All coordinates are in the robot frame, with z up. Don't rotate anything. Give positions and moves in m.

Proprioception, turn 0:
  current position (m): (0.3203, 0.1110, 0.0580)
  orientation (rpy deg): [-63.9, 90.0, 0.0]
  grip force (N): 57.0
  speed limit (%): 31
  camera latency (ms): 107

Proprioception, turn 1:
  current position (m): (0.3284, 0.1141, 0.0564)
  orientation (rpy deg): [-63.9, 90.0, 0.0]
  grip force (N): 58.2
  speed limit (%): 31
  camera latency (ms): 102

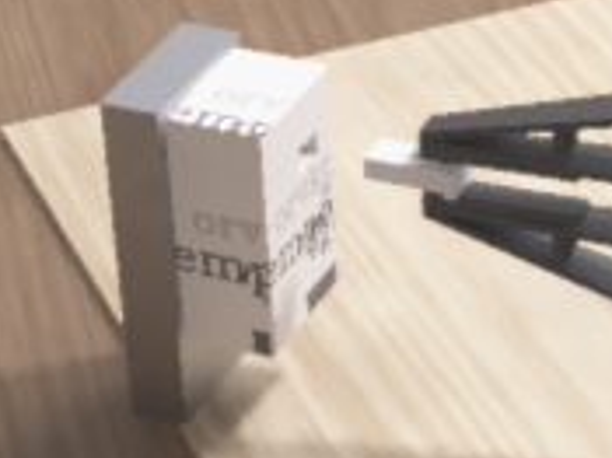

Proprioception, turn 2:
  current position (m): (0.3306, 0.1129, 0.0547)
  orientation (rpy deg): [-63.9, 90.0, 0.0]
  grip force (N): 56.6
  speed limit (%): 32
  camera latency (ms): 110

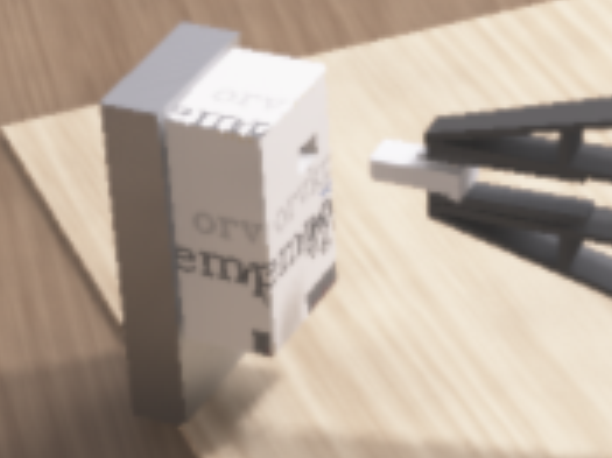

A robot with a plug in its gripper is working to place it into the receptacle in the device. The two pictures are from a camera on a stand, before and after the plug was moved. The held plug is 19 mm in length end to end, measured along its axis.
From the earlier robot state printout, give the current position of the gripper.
(0.3306, 0.1129, 0.0547)
